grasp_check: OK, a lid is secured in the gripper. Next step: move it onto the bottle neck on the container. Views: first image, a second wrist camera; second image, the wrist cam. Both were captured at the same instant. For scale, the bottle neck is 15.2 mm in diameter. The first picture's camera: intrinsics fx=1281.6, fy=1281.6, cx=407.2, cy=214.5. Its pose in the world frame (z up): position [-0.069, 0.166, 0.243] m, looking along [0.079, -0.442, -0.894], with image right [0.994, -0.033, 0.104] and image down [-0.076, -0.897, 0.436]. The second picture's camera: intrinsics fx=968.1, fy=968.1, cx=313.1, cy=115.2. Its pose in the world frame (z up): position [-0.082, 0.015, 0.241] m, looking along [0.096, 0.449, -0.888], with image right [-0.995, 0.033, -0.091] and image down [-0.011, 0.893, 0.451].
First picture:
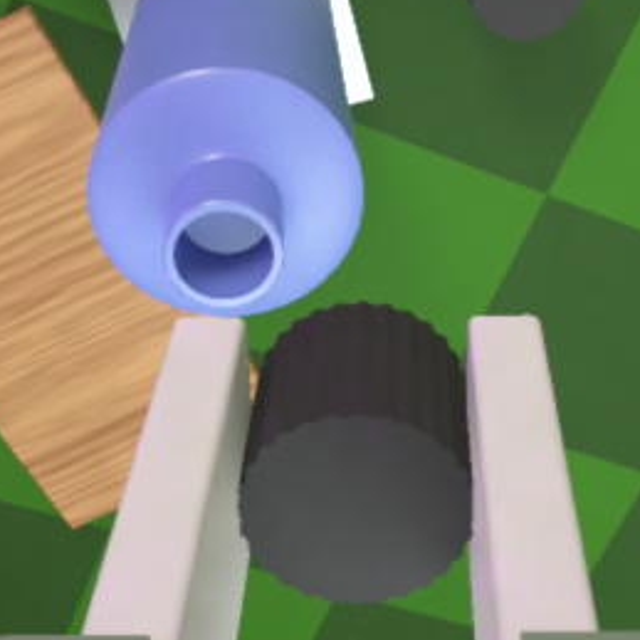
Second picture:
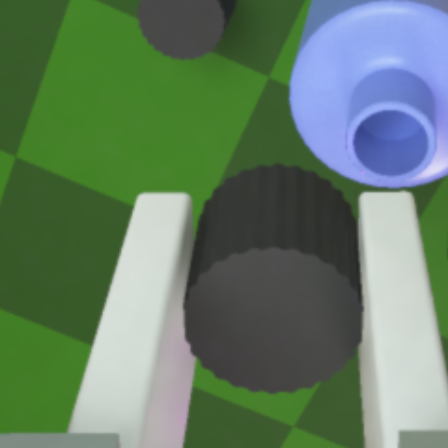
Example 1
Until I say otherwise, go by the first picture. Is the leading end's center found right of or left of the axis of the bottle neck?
Right
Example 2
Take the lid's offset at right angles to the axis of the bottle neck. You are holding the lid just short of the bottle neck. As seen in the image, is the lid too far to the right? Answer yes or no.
Yes
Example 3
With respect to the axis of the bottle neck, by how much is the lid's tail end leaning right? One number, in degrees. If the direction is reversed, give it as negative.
-6
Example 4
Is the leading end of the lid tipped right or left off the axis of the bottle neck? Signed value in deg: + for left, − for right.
-6
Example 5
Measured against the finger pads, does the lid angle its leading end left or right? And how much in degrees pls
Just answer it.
0°
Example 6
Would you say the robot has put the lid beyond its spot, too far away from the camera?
Yes
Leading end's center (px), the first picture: [361, 391]
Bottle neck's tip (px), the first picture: [223, 256]
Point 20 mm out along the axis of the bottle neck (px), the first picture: [219, 340]
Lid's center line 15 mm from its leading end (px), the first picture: [357, 481]
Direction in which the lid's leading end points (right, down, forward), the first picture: [-0.01, -0.45, 0.90]
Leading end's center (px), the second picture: [277, 233]
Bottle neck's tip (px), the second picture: [390, 143]
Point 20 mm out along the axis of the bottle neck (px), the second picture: [388, 208]
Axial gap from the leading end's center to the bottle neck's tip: 29.9 mm
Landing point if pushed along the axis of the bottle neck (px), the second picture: [299, 132]
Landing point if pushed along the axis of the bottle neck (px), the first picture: [344, 259]
